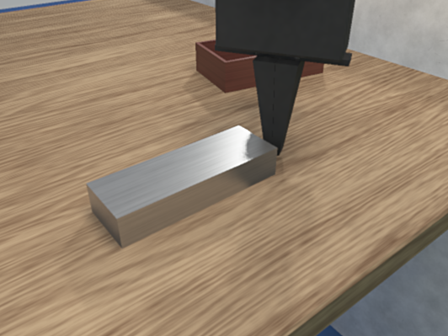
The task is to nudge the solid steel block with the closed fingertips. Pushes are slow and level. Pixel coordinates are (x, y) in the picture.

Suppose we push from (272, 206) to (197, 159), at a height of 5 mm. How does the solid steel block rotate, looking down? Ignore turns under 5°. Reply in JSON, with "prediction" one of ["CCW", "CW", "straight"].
{"prediction": "CCW"}
